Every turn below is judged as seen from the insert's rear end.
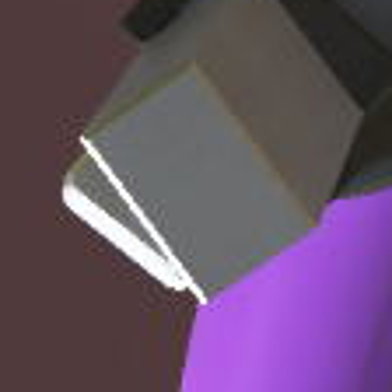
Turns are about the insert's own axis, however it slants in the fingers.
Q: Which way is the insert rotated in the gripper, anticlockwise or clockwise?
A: anticlockwise
